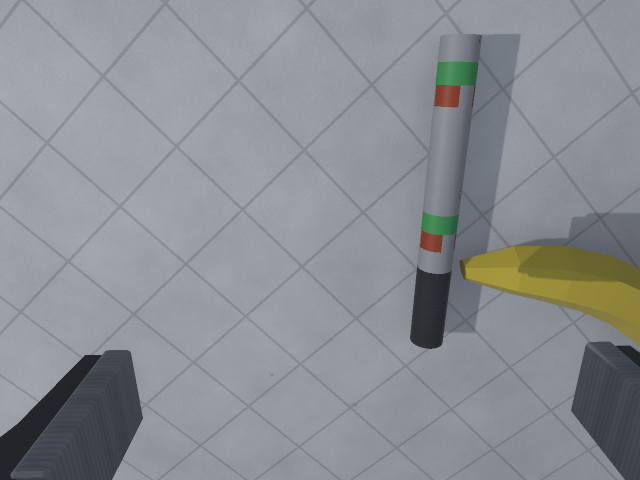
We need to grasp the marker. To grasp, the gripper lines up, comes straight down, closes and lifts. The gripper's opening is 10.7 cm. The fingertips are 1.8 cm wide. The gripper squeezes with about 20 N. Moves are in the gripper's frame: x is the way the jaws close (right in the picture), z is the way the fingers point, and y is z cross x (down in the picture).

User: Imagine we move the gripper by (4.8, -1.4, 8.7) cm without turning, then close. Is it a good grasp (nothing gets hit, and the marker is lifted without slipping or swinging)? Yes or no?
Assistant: No
